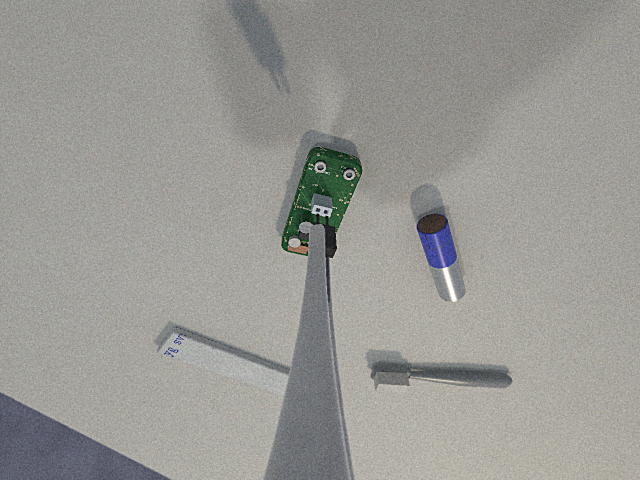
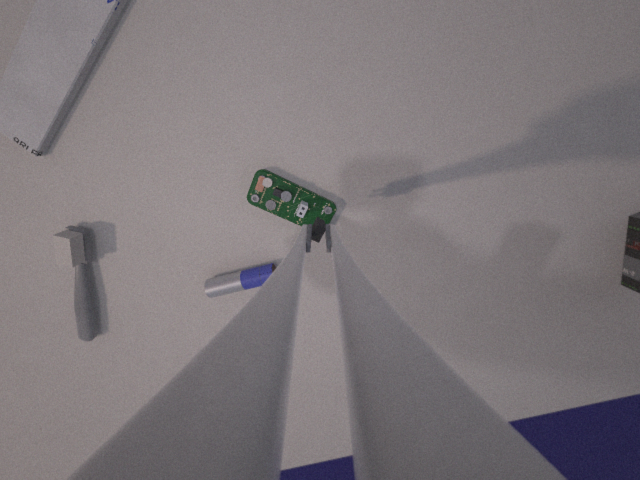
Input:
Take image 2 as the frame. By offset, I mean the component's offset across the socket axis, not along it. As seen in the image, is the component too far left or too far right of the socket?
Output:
Too far right
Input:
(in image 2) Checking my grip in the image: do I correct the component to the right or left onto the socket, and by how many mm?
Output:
Left, 8.3 mm
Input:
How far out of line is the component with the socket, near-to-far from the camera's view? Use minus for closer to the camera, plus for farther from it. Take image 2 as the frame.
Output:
+1.0 mm
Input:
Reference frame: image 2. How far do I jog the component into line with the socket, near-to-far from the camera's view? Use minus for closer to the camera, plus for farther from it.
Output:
-1.0 mm
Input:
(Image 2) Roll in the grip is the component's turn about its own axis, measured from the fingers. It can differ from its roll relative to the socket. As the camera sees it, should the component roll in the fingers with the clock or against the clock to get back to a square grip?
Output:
against the clock
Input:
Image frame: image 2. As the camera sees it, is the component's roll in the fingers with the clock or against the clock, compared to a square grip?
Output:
with the clock
